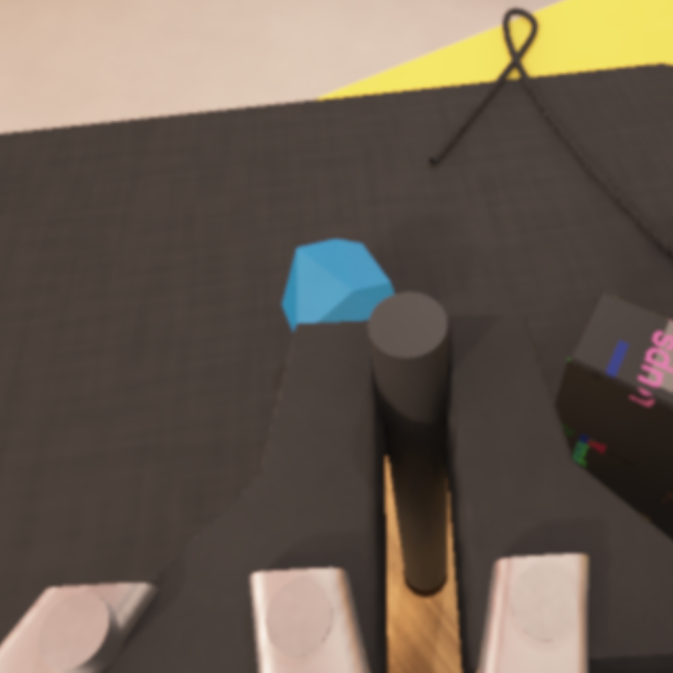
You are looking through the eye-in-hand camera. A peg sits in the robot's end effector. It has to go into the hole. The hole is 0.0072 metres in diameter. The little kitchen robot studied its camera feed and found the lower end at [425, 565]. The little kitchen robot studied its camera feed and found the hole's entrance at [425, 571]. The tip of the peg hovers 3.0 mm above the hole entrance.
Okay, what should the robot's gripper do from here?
Tilt the peg's rear end 2 degrees toward the bottom of the picture, pivoting on its lower end. Then push it straight in.
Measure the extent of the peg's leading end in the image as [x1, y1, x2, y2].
[403, 542, 447, 589]
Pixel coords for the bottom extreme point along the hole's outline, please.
[425, 597]
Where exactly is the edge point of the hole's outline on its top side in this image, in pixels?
[425, 546]
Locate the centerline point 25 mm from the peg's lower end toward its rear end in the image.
[420, 500]
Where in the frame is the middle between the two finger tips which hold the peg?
[412, 370]
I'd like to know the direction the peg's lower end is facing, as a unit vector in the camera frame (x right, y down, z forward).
[0.02, 0.70, 0.72]
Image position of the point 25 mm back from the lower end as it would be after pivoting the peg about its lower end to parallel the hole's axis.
[424, 509]
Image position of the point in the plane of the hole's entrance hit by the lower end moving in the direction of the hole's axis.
[425, 571]
